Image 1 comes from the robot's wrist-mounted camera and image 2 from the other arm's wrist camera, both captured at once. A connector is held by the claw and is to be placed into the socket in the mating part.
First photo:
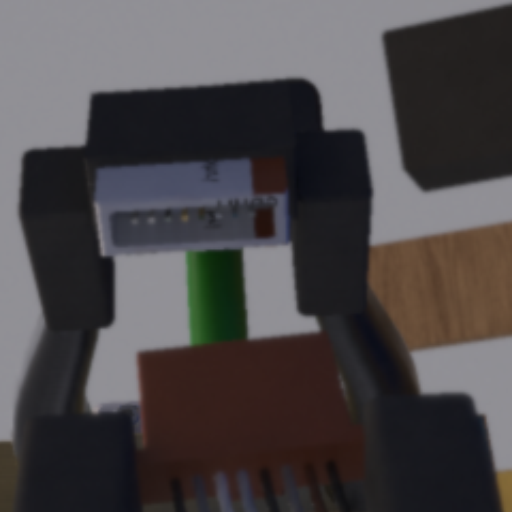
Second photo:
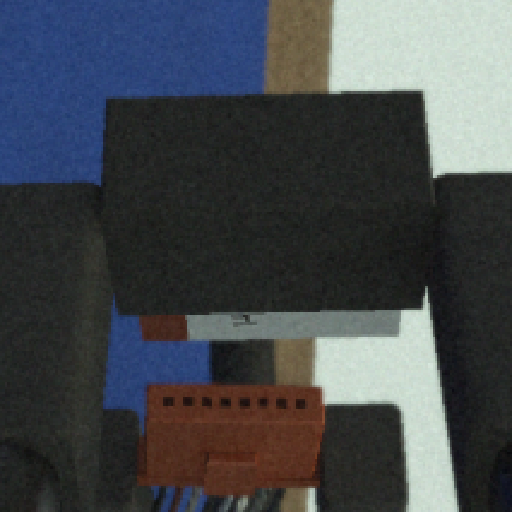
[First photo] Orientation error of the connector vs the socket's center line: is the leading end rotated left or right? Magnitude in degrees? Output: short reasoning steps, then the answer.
Leading end at (233, 356)
10 mm back along its center line: (244, 425)
If it were straight, that would be at (236, 426)
The difference has a component of 8.3 px right
At about 10.75 px/mm, that's 8.3 / 10.75 = 0.8 mm
Its rear end leans asin(0.8 / 10) = 5° that way, so its leading end points left
Answer: left, 5°
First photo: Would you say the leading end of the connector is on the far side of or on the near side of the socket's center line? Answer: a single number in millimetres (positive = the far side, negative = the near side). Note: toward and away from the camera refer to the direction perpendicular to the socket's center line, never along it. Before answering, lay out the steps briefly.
Leading end at (233, 356), socket at (193, 225)
Gap along the axis ≈ 29.1 mm
Pushed straight in, it lands at (225, 193)
Its miss has a component of 30.1 px to the near side
Scale that way ≈ 7.06 px/mm
Offset = 30.1 / 7.06 = 4.3 mm
Answer: -4.3
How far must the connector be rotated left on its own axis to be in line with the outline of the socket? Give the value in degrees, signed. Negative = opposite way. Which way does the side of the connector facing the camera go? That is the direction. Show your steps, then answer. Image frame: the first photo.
Across its leading end, its midline runs from (137, 366) to (328, 345)
Matched to the socket, that would run from (137, 366) to (328, 345)
So it's rolled about 0°
Answer: 0
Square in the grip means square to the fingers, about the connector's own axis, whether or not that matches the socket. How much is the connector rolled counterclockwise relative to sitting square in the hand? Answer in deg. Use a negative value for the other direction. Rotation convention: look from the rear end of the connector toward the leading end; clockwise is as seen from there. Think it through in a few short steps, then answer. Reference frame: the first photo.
Across its leading end, its midline runs from (137, 366) to (328, 345)
Square in the fingers, that would run from (137, 366) to (328, 345)
So it's rolled about 0°
Answer: 0
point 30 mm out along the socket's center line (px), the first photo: (195, 395)
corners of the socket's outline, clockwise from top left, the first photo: (108, 212), (275, 201), (277, 237), (112, 247)
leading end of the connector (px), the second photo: (234, 402)
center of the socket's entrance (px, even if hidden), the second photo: (269, 300)
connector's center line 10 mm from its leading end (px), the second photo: (230, 442)
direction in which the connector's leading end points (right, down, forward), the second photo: [0.05, -0.64, -0.77]
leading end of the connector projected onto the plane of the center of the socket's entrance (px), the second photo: (225, 261)
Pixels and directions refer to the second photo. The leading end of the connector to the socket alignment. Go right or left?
right
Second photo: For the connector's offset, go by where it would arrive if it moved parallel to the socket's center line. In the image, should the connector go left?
No
